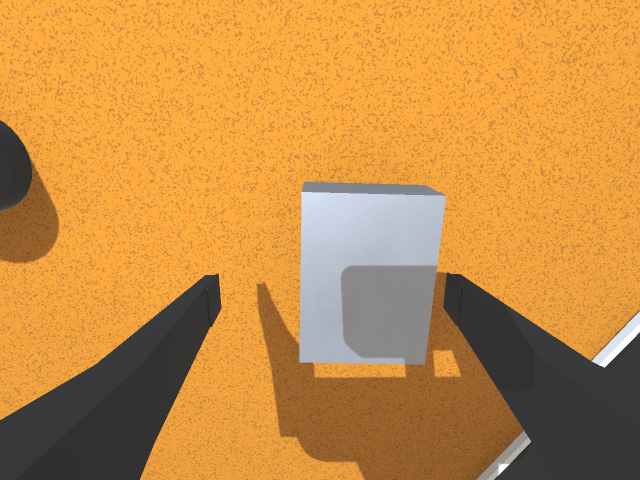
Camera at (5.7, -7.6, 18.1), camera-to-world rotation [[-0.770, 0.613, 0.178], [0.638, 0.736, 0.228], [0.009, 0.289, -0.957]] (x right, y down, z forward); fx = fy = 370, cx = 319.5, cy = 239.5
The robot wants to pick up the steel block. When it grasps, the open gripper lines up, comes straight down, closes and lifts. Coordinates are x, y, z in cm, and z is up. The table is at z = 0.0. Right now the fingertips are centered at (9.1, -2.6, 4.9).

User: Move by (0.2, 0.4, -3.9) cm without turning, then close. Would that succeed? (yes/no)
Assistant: no

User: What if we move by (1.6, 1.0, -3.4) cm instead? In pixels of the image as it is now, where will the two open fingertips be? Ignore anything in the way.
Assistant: (229, 296) and (407, 295)

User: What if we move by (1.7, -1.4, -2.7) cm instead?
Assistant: (187, 265) and (377, 264)

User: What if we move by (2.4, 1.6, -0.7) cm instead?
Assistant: (208, 343) and (412, 342)

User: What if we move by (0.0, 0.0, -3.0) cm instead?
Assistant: (236, 263) and (423, 262)

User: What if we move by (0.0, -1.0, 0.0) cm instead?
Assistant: (202, 272) and (430, 271)

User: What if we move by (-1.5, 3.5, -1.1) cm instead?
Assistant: (308, 317) and (510, 316)

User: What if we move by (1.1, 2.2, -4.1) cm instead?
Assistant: (254, 299) and (423, 299)
